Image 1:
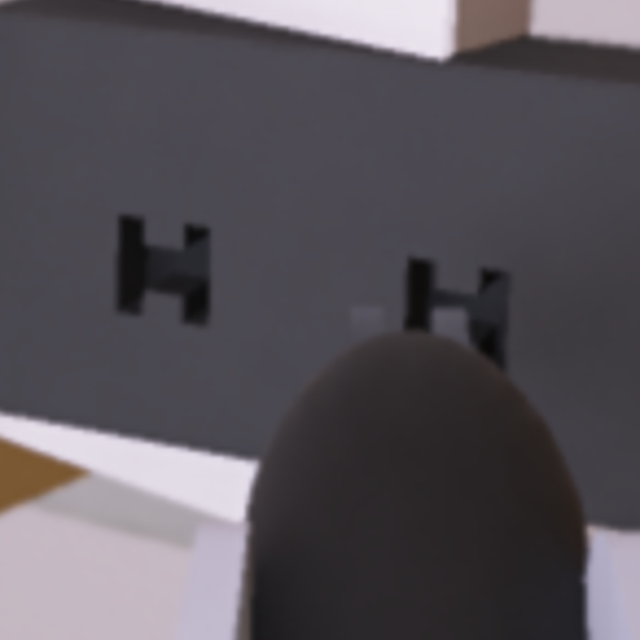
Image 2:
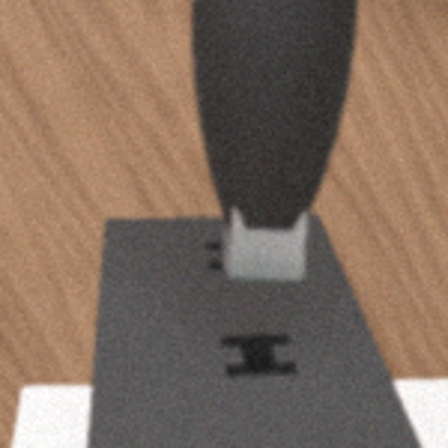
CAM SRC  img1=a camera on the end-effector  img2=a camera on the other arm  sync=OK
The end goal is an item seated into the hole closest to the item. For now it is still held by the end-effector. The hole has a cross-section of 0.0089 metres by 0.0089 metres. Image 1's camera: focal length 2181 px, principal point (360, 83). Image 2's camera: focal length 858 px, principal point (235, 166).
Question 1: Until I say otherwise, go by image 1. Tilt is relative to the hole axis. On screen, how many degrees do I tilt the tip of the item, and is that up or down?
4°, down
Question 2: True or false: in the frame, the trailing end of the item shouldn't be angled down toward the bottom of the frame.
True
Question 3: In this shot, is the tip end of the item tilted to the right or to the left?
It's tilted to the left.
